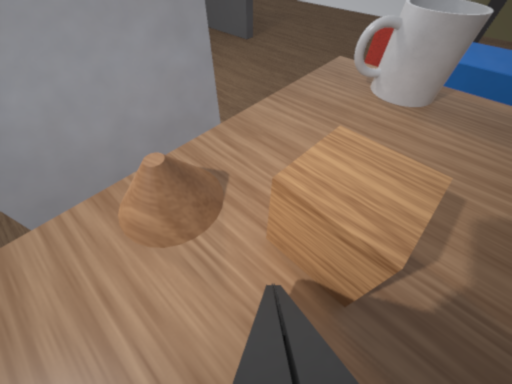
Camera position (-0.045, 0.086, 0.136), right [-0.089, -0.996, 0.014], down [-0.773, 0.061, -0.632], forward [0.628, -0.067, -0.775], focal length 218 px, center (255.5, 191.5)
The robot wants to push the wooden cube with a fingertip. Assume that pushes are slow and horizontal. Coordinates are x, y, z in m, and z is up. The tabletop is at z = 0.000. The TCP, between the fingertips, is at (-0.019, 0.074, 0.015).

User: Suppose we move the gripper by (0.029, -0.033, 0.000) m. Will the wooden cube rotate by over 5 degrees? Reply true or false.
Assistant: false
